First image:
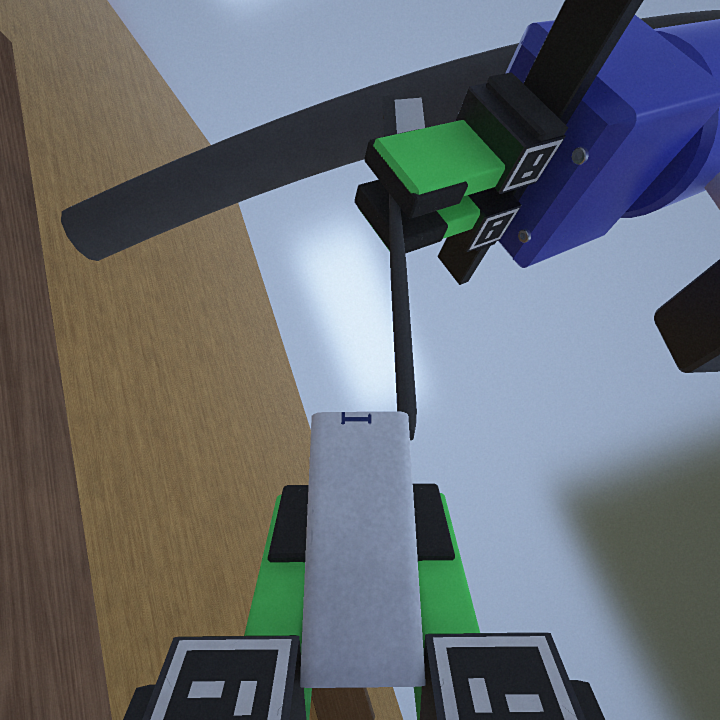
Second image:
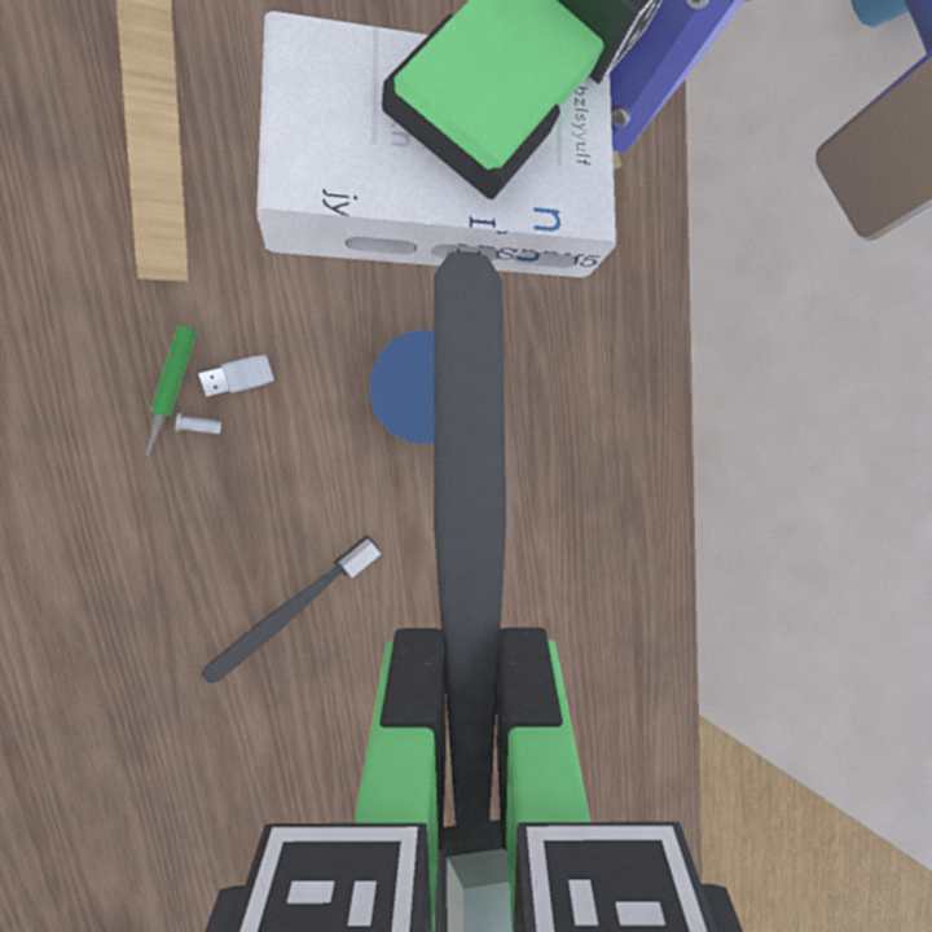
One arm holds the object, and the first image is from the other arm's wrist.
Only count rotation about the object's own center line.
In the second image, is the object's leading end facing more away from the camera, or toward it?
away

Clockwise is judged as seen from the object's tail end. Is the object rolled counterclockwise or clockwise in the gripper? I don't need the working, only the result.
clockwise

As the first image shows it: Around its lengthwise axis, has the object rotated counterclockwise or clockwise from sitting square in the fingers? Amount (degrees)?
counterclockwise, 16°

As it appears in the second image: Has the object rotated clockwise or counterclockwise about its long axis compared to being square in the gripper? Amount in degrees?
clockwise, 16°
